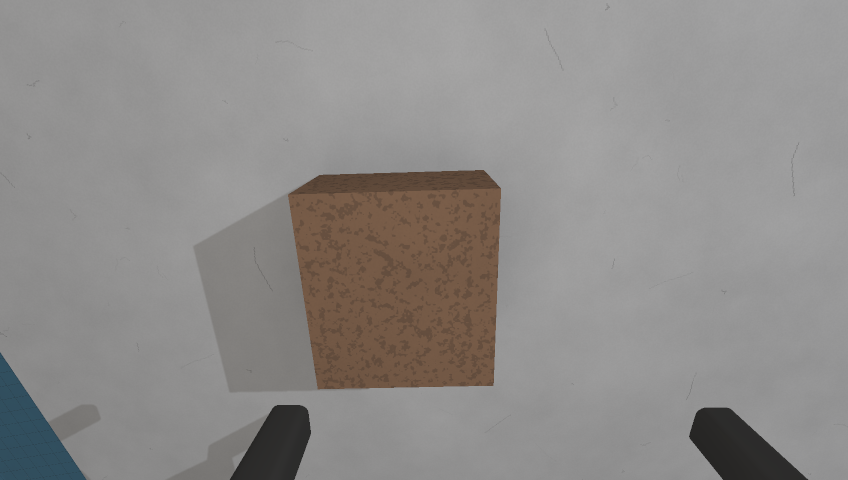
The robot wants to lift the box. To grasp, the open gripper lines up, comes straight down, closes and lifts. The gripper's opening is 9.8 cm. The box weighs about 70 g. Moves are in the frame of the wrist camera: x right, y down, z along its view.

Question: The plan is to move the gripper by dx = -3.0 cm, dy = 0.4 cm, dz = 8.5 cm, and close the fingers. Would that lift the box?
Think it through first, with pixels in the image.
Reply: Open fingertips: (301, 344) and (504, 345)
Their height above the table: 2.0 cm
Way in: clear.
The fingers overlap it by 2.2 cm from their tips.
Width at the pads: 7.6 cm
Once gripped, the pads press on it head-on.
Weight: about 70 g
Center of mass: (403, 276), 3.8 cm horizontally from the middle of where it's gripped
The pads can hold that.
Answer: Yes
